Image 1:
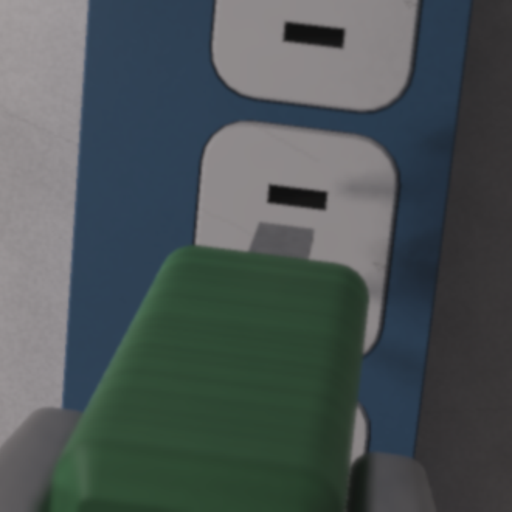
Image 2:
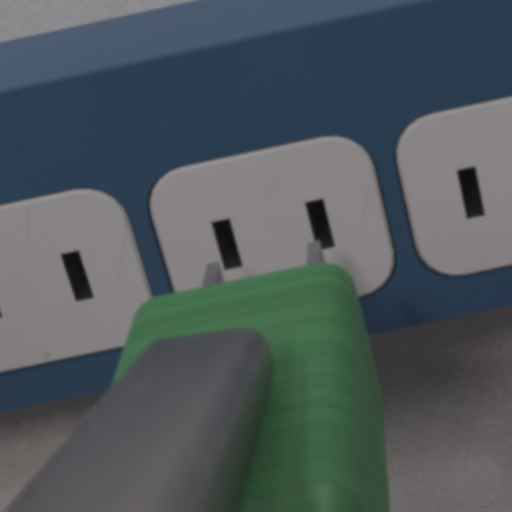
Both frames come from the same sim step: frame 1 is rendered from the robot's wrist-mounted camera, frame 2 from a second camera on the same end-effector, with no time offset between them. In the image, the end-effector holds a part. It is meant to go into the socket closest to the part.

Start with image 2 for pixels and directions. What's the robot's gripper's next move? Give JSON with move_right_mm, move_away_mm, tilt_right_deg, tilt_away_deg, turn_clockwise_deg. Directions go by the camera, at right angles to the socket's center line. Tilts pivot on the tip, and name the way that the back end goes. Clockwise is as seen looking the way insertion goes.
{"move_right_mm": 0.0, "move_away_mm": 0.0, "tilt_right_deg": 0, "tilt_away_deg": 0, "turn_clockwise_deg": 0}
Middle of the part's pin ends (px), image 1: x=281, y=281
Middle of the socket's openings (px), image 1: x=292, y=245
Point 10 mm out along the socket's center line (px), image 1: x=281, y=282
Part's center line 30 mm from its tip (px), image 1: x=236, y=435
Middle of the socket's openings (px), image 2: x=273, y=234
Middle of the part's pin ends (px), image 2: x=269, y=272
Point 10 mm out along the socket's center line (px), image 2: x=269, y=273
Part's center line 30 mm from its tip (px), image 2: x=251, y=434
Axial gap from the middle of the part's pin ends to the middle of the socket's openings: 9.8 mm
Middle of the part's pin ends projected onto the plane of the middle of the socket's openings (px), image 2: x=273, y=234
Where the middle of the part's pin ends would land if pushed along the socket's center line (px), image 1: x=292, y=245
